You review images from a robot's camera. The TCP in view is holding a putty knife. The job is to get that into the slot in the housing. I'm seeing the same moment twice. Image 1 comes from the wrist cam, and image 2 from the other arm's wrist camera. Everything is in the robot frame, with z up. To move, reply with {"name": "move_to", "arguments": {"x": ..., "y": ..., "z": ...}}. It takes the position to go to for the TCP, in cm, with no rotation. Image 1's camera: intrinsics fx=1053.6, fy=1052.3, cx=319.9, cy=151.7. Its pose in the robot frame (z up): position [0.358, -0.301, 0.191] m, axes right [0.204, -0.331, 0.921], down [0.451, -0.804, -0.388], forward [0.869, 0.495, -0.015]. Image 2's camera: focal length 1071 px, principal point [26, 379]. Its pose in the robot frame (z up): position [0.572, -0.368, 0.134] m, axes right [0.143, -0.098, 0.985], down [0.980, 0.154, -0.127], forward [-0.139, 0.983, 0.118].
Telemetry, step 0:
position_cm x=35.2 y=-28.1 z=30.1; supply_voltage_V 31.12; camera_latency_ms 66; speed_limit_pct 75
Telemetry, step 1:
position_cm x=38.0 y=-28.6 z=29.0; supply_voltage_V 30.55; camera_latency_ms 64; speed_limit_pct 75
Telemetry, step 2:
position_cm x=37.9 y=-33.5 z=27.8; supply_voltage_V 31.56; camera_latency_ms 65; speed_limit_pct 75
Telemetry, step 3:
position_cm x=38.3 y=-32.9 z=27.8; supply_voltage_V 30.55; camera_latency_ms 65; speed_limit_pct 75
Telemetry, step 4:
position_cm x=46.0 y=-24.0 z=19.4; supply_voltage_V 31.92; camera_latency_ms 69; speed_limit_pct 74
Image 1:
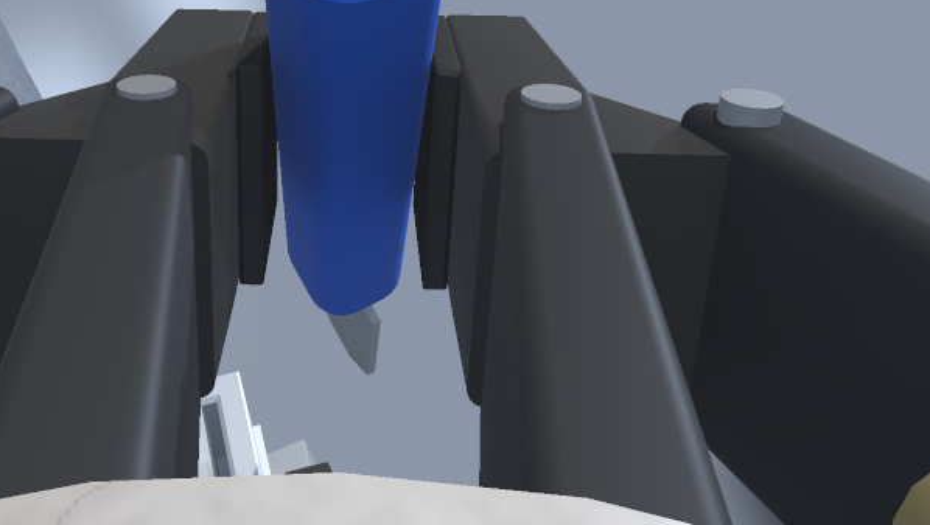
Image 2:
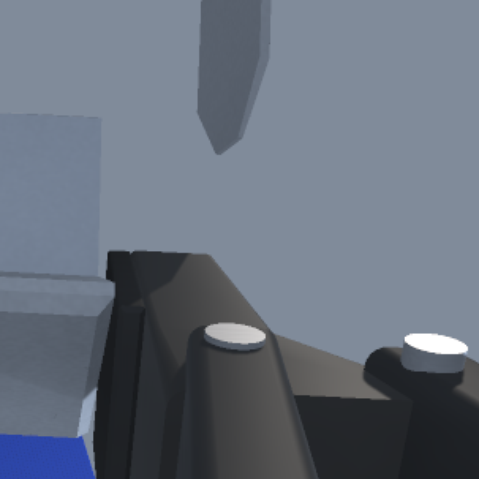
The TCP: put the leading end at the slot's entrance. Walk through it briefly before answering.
Now at x=46.0 y=-24.0 z=19.4
Move by x=0.6 y=-0.8 z=-2.7
x: 46.0 + 0.6 = 46.6
y: -24.0 - 0.8 = -24.8
z: 19.4 - 2.7 = 16.7
Final answer: {"name": "move_to", "arguments": {"x": 46.6, "y": -24.8, "z": 16.7}}

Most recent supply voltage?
31.92 V
